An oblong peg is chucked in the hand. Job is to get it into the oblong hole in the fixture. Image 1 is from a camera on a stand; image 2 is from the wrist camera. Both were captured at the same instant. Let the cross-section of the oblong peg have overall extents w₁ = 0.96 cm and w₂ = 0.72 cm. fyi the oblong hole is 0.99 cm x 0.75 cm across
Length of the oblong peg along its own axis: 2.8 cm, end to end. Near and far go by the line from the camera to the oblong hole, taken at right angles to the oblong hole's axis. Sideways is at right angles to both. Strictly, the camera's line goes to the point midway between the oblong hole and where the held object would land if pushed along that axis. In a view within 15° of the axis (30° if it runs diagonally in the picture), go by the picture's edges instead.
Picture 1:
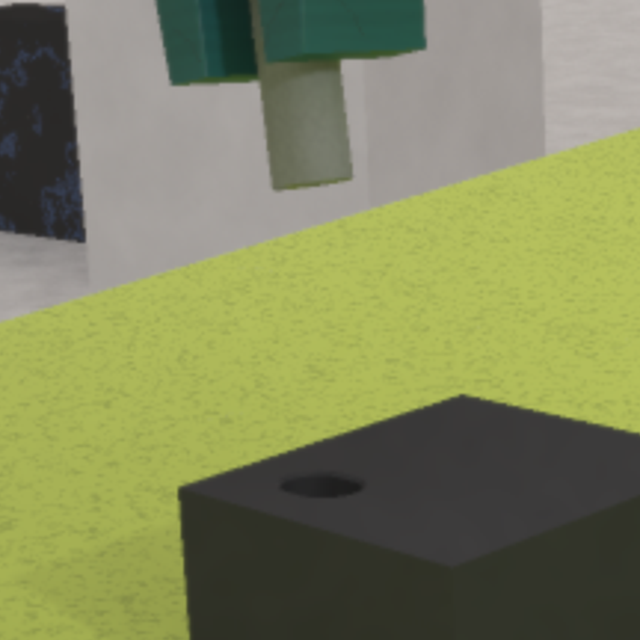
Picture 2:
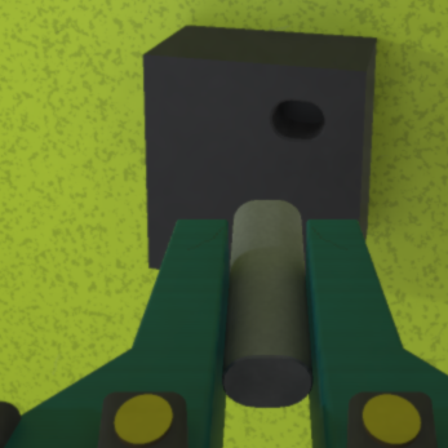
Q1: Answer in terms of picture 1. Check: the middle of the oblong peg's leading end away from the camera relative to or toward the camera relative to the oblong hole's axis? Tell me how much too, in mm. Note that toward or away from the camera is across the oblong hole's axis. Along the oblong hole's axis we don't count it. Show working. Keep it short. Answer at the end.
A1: Picture 1: tip at [312, 185], oblong hole at [320, 484]
Picture 2: tip at [267, 220], oblong hole at [297, 120]
Let g be the gap along the axis, d the offset away from picture 1's camera, and s the offset to the right in picture 1
s ≈ 1.0 mm
In picture 1 it looks 32.0 mm out along the axis: 0.95 g + 0.31 d = 32.0
In picture 2 it looks 2.6 mm across the axis (right is positive): 0.95 d - 0.31 s = 2.6
Solving: g = 32.7 mm, d = 3.1 mm
Answer: away, 3.1 mm
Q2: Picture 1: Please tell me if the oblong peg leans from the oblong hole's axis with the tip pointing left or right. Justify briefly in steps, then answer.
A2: Tip at [312, 185]
10 mm back along its center line: [301, 91]
If it were straight, that would be at [307, 91]
The difference has a component of 5.5 px left
At about 9.4 px/mm, that's 5.5 / 9.4 = 0.6 mm
Its back end leans asin(0.6 / 10) = 3° that way, so its tip points right
Answer: right
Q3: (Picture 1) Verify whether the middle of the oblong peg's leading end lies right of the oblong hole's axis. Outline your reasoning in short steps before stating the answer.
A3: Tip at [312, 185], oblong hole at [320, 484]
Gap along the axis ≈ 32.7 mm
Pushed straight in, it lands at [329, 475]
Its miss has a component of 9.1 px right
Scale that way ≈ 9.02 px/mm
Offset = 9.1 / 9.02 = 1.0 mm
Answer: yes
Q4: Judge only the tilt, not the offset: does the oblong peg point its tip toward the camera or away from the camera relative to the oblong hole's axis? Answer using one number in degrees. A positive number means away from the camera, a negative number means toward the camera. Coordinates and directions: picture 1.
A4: -14
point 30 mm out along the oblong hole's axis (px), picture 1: [305, 216]
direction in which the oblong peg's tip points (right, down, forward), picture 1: [0.12, 0.99, 0.09]
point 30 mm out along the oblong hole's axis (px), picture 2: [261, 192]
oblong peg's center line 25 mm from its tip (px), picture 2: [267, 358]
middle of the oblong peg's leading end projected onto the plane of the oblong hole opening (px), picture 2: [305, 135]
